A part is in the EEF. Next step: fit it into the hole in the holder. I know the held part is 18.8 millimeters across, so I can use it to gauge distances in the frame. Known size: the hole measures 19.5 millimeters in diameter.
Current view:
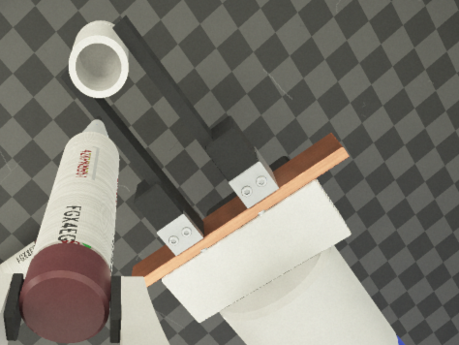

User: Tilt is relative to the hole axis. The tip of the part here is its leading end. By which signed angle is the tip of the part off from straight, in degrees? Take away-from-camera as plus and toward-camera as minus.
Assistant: +3.1°
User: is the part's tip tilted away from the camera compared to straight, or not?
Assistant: yes
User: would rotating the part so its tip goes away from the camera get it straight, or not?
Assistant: no
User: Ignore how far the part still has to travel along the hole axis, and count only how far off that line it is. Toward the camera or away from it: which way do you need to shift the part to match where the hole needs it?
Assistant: Toward
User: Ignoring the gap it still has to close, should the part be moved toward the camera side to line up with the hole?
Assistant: Yes
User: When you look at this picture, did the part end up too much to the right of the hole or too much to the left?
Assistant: right
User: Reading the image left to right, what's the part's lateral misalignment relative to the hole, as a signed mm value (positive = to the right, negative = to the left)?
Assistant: +3.1 mm
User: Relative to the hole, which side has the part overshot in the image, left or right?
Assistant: Right
